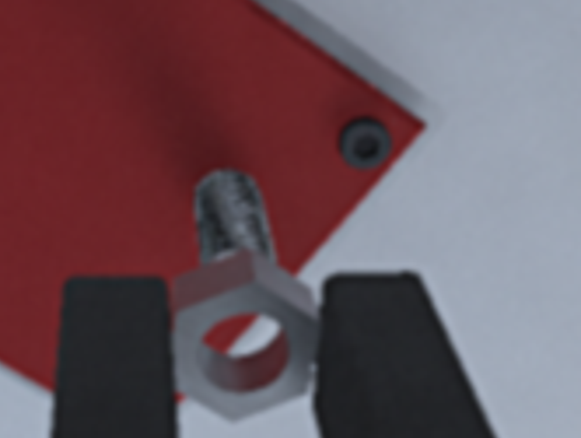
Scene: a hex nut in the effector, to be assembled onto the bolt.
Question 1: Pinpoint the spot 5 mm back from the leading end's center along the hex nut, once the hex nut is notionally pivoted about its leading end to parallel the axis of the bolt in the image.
(242,347)

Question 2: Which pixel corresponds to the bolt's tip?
(241,282)

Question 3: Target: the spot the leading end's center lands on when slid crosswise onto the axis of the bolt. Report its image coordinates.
(251,343)

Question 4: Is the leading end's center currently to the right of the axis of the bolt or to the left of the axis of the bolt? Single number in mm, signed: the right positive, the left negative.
-0.9

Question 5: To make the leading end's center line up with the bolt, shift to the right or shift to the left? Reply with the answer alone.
right

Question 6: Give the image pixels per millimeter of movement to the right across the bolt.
9.8

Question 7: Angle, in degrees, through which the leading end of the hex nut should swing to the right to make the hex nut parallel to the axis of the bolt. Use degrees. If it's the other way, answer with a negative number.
1

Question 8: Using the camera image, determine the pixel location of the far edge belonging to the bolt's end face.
(246,313)

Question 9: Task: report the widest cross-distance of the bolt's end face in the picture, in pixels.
75 px

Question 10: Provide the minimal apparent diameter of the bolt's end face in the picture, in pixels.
63 px

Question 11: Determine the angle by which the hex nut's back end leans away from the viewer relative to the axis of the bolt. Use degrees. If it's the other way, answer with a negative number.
-4

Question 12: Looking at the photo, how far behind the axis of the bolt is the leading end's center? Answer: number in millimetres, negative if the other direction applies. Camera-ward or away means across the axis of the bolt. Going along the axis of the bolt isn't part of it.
-3.2

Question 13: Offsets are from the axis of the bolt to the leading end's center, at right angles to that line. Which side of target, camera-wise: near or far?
Near.

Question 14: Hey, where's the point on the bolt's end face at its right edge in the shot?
(278,275)

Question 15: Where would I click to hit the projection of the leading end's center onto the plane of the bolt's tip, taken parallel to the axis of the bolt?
(228,256)

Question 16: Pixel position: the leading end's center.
(237,316)

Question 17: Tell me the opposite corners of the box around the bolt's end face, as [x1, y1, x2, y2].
[203, 249, 278, 313]
